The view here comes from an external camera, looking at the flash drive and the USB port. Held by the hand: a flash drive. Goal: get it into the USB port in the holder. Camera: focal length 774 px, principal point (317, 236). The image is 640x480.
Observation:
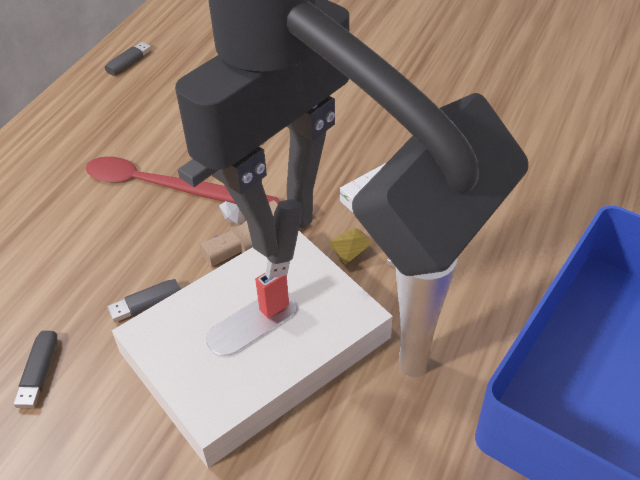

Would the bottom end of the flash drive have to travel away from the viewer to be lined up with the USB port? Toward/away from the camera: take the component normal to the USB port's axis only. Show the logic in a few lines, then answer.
Tip at (276, 274), USB port at (270, 275)
Gap along the axis ≈ 23.0 mm
Pushed straight in, it lands at (279, 300)
Its miss has a component of 25.2 px toward the viewer
Scale that way ≈ 1.33 px/mm
Offset = 25.2 / 1.33 = 18.9 mm
Answer: yes
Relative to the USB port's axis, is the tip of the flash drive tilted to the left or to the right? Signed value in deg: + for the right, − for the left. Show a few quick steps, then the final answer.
Tip at (276, 274)
30 mm back along its center line: (284, 231)
If it were straight, that would be at (272, 238)
The difference has a component of 13.1 px to the right
At about 1.89 px/mm, that's 13.1 / 1.89 = 6.9 mm
Its top leans asin(6.9 / 30) = 13° that way, so its tip points to the left
Answer: -13
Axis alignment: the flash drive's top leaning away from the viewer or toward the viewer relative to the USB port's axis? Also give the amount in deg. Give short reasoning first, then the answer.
Tip at (276, 274)
30 mm back along its center line: (284, 231)
If it were straight, that would be at (272, 238)
The difference has a component of 7.5 px away from the viewer
At about 1.38 px/mm, that's 7.5 / 1.38 = 5.4 mm
Its top leans asin(5.4 / 30) = 10° that way, so its tip points toward the viewer
Answer: 10° away
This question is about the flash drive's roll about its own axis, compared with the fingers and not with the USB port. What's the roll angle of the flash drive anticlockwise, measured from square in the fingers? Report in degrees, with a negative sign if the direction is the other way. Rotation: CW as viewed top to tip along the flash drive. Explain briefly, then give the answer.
Across its tip, its midline runs from (266, 276) to (285, 272)
Square in the fingers, that would run from (268, 278) to (283, 270)
So it's rolled about 19° clockwise
Answer: -19
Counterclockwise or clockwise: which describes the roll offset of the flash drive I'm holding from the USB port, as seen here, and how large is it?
Clockwise, 9°.
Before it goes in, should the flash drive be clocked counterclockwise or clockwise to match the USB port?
counterclockwise
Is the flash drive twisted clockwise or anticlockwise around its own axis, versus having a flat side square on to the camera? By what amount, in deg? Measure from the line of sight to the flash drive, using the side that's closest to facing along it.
35° anticlockwise
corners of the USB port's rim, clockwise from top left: (259, 278), (276, 268), (281, 273), (264, 283)
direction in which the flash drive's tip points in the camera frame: [-0.18, 0.80, 0.57]
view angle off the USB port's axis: 40°
